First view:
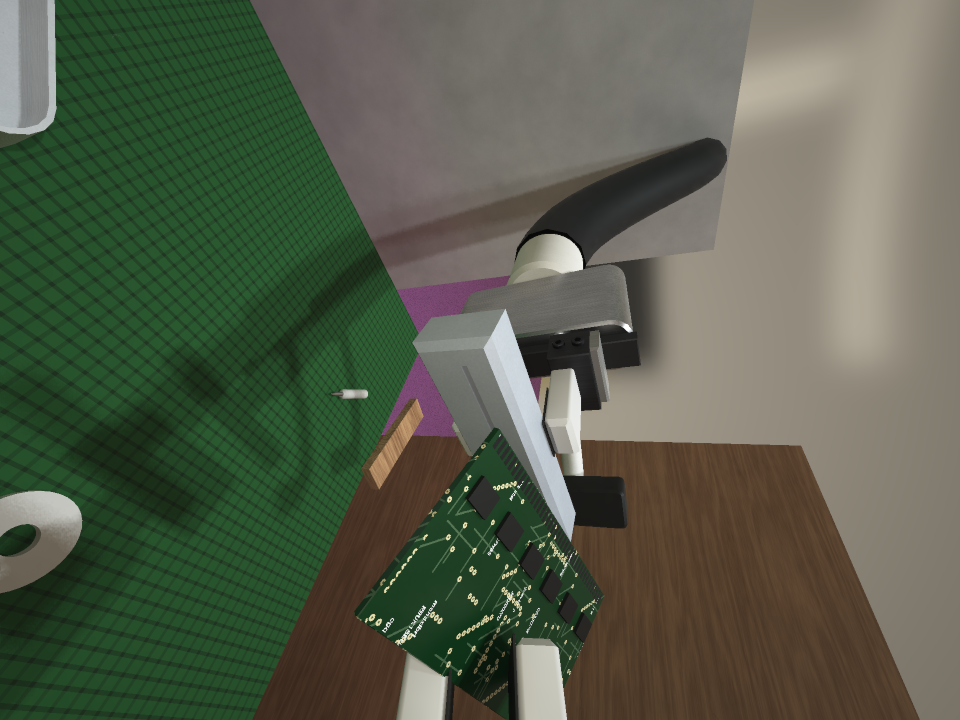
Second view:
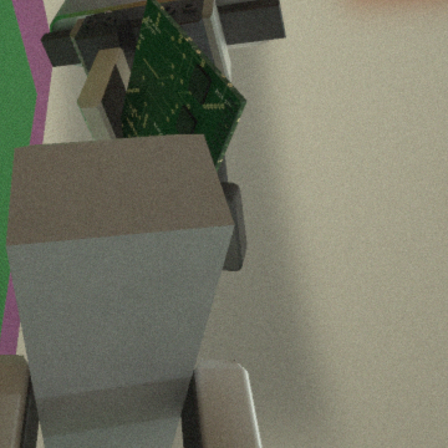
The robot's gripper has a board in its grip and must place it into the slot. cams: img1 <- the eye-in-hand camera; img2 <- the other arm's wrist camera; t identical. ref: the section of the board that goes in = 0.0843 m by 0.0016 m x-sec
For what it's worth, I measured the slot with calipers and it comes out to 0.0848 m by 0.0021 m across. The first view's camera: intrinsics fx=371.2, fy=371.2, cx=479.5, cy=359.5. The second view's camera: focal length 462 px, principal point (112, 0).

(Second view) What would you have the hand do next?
Swing the board's tail end 18 deg right and 6 deg away from the camera, pivoting on its leading end. Turn it 7 deg clockwise, as seen from its tail end. Shift the board 24 mm left and 5 mm towards the camera. Then guide it straight in.

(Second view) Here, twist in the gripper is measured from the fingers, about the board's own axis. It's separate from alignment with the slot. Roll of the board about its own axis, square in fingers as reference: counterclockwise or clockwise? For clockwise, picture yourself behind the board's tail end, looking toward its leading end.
counterclockwise
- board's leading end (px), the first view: (560, 527)
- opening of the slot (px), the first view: (505, 457)
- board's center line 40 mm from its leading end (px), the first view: (476, 680)
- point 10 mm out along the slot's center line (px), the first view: (497, 481)
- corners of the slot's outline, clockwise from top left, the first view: (462, 370), (468, 369), (536, 519), (531, 518)
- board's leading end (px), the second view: (197, 216)
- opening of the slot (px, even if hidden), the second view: (115, 320)
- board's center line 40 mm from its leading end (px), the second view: (129, 108)
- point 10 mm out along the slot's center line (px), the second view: (111, 272)
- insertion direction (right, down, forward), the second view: [0.10, 0.54, -0.83]
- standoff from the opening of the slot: 23 mm
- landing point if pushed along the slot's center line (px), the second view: (223, 311)
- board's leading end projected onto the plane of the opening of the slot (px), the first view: (573, 460)
